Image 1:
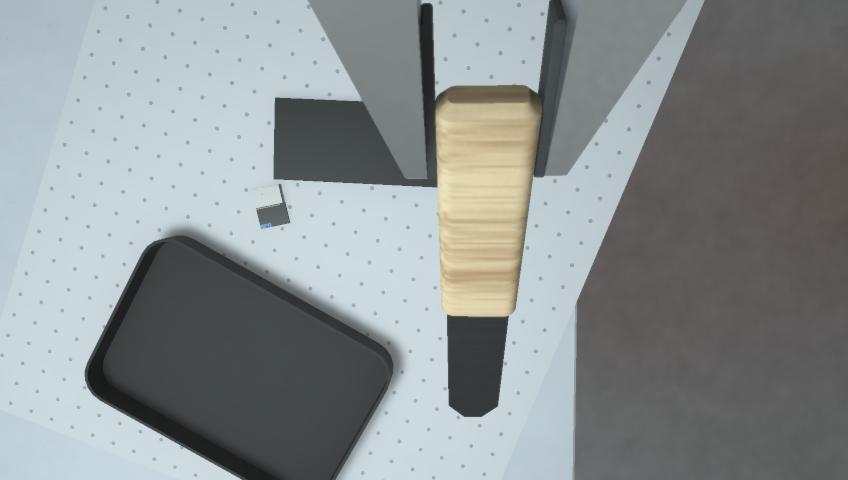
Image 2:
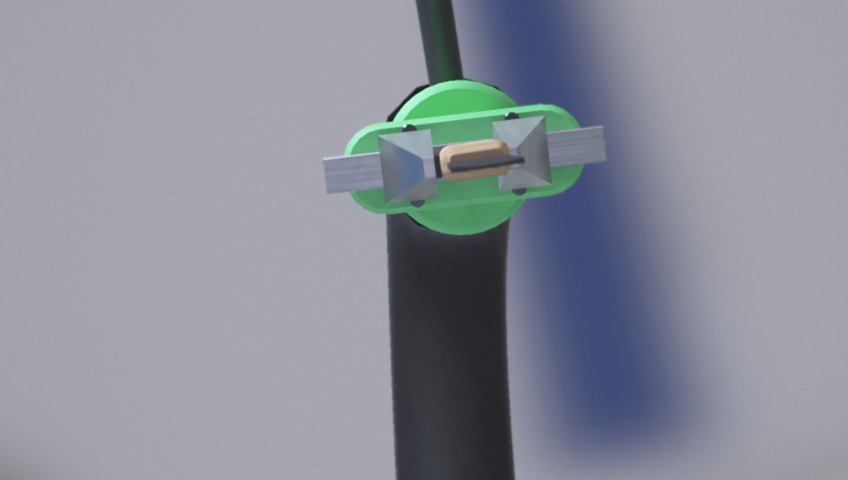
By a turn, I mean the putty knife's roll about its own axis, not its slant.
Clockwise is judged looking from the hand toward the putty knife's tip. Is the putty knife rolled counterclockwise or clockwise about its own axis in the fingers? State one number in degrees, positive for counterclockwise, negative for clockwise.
-1
